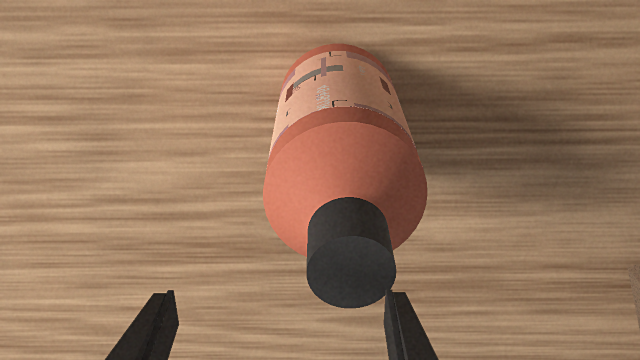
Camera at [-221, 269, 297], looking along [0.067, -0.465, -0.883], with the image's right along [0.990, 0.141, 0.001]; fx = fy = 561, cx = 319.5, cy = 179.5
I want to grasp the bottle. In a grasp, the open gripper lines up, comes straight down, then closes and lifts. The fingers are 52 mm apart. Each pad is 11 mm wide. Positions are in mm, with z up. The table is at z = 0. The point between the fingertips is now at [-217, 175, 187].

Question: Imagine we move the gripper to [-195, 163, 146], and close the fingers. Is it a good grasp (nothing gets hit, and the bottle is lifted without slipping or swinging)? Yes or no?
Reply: Yes

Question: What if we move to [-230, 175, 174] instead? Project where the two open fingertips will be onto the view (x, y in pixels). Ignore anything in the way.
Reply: [141, 268] and [333, 267]

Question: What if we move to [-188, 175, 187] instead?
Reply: [294, 319] and [499, 318]
